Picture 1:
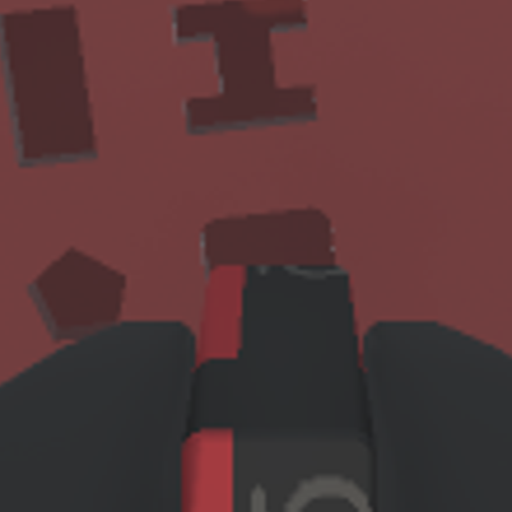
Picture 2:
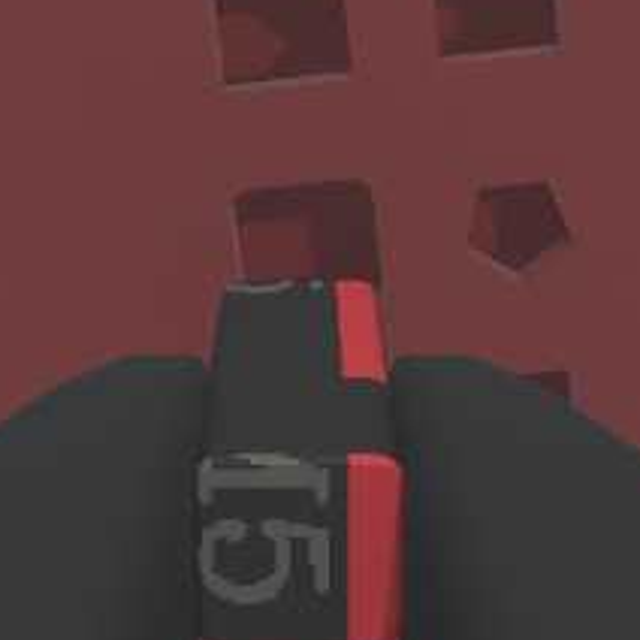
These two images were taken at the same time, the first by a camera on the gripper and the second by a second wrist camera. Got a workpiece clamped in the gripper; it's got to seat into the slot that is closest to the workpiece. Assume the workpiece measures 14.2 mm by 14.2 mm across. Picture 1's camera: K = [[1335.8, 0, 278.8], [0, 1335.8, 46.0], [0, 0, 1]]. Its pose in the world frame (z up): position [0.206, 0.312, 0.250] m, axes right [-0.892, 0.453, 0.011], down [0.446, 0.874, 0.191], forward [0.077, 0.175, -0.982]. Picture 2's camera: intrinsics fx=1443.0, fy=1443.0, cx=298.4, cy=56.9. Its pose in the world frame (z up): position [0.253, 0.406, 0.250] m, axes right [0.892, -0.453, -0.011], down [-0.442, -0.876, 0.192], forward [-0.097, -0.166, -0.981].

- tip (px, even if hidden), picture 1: (279, 331)
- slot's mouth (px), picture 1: (271, 275)
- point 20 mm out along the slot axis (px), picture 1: (272, 347)
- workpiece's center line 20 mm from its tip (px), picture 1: (279, 426)
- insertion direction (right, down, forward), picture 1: [-0.01, -0.19, 0.98]
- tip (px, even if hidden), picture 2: (298, 352)
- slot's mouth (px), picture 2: (307, 252)
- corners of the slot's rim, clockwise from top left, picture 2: (227, 192), (370, 176), (386, 312), (245, 327)
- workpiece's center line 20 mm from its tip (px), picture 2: (298, 452)
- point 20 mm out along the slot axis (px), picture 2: (306, 323)
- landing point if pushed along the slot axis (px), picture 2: (301, 273)
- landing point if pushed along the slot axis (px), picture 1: (277, 256)
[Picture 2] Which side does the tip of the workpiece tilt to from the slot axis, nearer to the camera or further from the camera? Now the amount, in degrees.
0°
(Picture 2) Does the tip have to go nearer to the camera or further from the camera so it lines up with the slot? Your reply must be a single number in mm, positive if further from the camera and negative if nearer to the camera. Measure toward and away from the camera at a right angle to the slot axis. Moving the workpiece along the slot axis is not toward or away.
-2.3
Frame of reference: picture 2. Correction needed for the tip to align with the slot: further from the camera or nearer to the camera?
nearer
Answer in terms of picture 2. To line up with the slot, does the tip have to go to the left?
no
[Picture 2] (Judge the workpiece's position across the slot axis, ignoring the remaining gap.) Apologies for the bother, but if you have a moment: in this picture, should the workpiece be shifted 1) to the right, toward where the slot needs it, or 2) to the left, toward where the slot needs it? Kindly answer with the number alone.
1
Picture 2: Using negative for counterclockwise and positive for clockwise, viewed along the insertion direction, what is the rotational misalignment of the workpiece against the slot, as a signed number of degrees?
+7°
